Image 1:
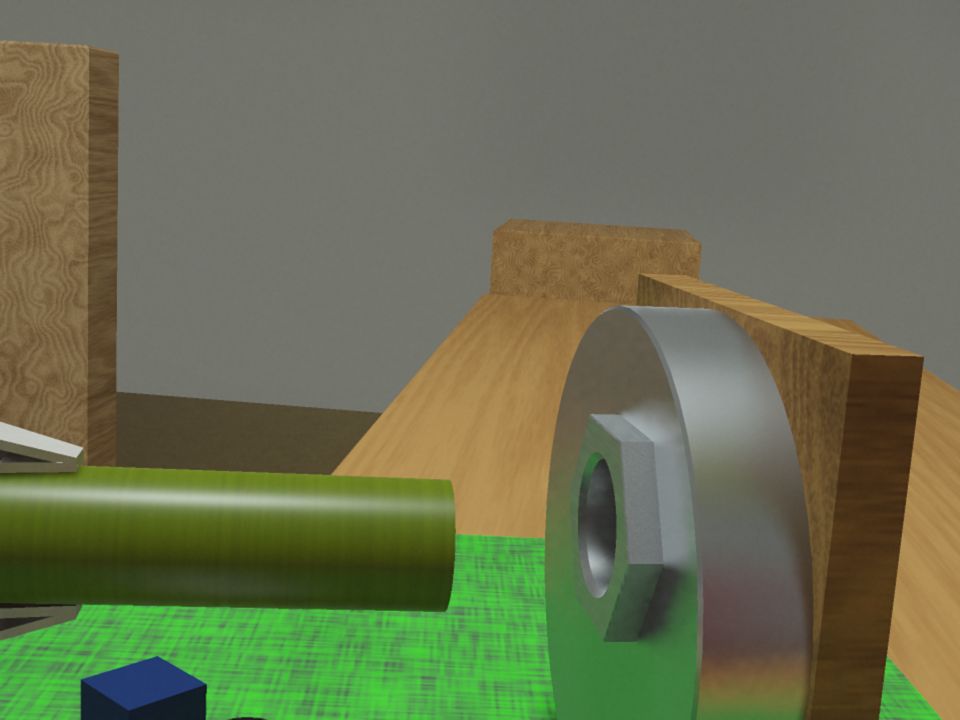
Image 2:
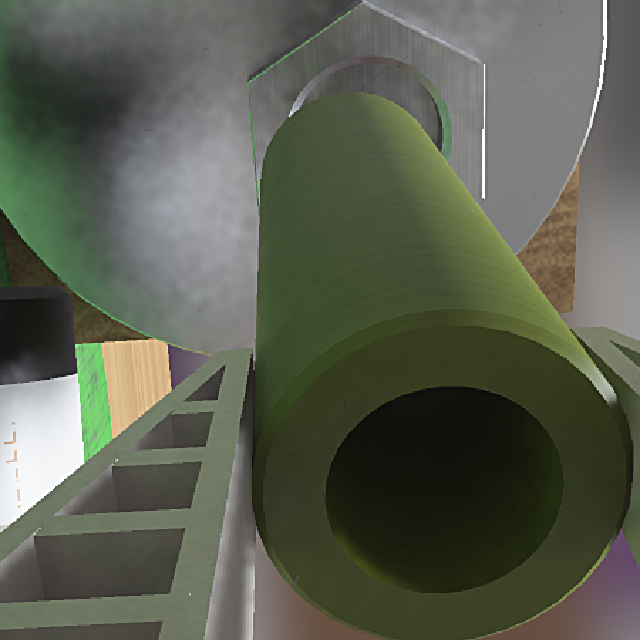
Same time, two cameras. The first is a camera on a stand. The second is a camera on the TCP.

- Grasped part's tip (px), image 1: [446, 545]
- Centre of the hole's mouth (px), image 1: [596, 524]
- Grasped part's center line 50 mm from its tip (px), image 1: [269, 540]
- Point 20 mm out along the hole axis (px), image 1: [528, 524]
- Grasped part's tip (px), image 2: [349, 182]
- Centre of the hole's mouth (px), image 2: [368, 141]
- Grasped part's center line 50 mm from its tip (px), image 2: [370, 253]
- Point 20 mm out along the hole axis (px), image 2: [374, 161]
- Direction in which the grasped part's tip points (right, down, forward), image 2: [-0.01, -0.38, 0.93]
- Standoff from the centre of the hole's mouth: 0.043 m
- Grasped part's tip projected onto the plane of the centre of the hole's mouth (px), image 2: [339, 136]
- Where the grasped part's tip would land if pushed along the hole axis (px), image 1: [592, 545]
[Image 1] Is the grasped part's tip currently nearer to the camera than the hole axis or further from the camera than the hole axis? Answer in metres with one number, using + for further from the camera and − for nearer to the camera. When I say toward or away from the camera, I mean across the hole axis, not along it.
+0.004
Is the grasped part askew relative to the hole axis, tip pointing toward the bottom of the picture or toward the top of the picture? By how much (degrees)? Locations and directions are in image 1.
Down, 1.4°
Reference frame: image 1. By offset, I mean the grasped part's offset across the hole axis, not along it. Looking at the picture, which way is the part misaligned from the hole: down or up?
Down
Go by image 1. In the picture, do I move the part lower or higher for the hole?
Move it higher in the picture.
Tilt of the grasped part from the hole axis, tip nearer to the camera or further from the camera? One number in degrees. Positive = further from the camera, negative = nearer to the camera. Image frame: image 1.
-0.9
